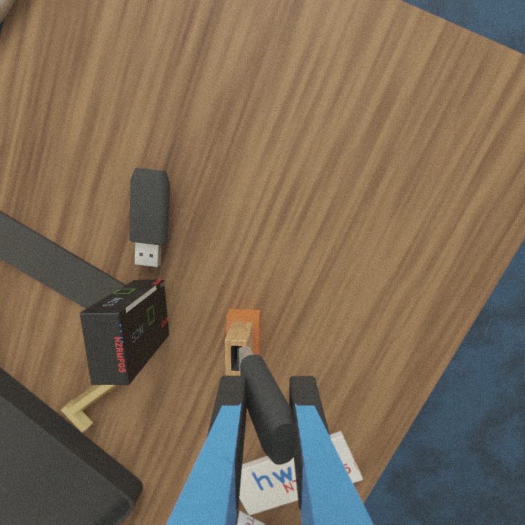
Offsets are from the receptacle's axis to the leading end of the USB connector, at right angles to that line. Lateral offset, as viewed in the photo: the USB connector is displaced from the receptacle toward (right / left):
Right
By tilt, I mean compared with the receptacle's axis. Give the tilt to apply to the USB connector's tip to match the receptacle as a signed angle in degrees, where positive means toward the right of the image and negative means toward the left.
+21°
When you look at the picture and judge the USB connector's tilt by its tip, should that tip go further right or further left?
The tip should go further right.
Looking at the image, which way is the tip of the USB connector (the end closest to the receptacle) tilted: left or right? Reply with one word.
left
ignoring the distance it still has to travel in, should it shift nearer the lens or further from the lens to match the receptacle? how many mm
further from the lens, 5.1 mm
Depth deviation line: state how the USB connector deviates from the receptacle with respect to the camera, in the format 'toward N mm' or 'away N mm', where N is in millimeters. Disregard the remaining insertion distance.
toward 5.1 mm
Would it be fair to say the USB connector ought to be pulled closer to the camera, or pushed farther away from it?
pushed
